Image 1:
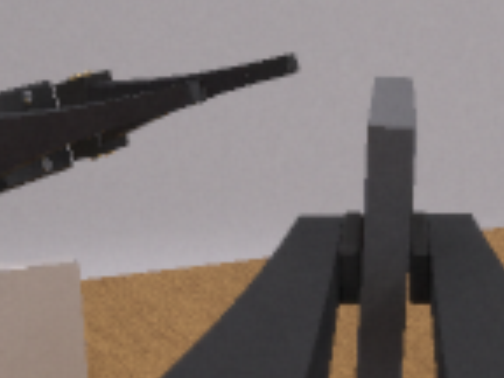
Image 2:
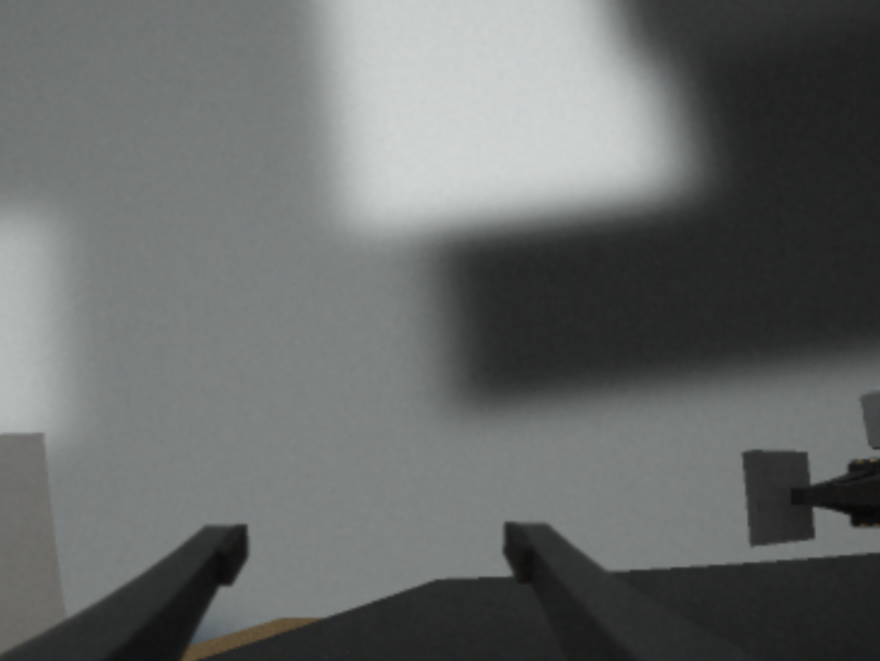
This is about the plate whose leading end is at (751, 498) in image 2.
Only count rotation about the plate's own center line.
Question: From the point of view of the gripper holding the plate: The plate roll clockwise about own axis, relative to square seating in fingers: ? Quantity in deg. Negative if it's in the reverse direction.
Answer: 4

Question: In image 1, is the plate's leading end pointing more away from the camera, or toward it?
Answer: Away

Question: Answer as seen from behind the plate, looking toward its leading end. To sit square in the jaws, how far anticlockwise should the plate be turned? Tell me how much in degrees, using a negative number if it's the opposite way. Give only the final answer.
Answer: 4

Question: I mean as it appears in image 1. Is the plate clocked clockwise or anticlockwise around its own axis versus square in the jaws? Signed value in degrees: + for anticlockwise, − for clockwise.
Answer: -4
